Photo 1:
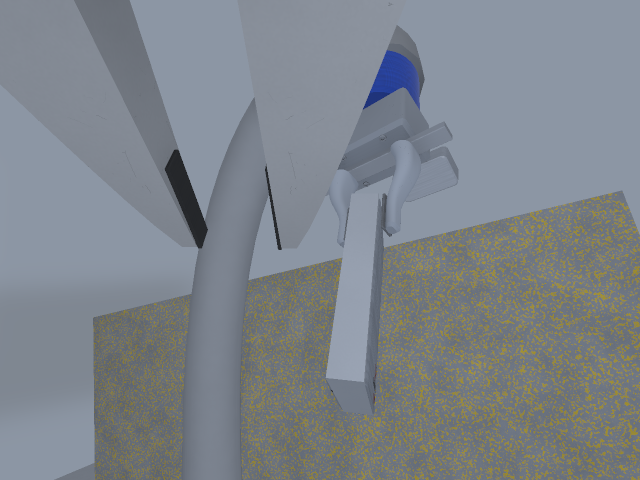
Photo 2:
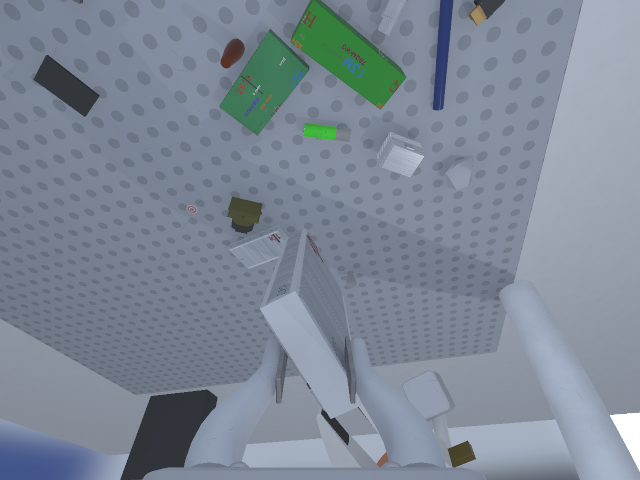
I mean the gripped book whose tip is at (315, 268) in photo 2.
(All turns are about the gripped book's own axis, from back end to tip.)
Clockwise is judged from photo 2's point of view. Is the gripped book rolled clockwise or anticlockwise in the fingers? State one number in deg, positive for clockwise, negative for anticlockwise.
-29

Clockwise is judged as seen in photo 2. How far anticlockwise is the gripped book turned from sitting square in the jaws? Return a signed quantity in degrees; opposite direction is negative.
29

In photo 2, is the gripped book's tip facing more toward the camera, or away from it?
away
